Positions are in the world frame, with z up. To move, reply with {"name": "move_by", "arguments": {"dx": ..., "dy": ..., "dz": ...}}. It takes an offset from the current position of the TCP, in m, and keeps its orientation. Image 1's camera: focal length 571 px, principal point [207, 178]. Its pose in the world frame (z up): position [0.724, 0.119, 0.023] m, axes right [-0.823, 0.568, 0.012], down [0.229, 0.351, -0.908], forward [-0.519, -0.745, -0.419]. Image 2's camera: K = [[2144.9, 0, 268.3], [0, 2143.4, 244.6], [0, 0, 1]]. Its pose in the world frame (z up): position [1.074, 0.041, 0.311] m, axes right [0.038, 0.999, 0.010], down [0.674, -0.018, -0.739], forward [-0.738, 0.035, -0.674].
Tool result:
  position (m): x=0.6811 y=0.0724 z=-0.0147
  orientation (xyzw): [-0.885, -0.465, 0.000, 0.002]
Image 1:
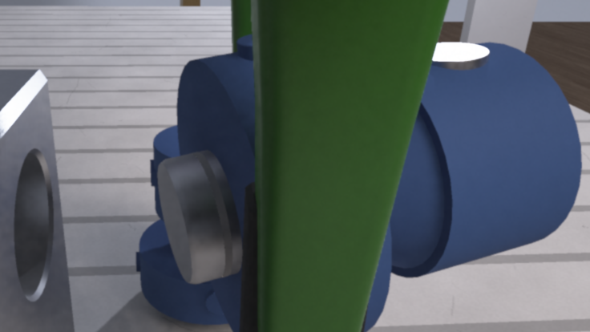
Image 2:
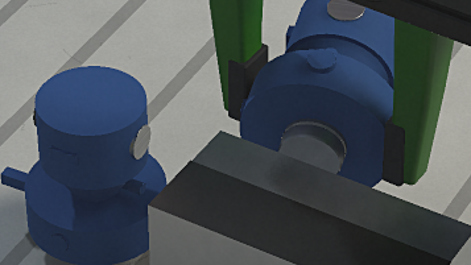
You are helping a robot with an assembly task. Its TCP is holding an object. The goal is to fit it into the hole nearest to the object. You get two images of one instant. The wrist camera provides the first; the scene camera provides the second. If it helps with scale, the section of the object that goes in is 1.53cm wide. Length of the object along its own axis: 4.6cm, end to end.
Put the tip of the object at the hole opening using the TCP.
{"name": "move_by", "arguments": {"dx": 0.0138, "dy": -0.0083, "dz": 0.0002}}
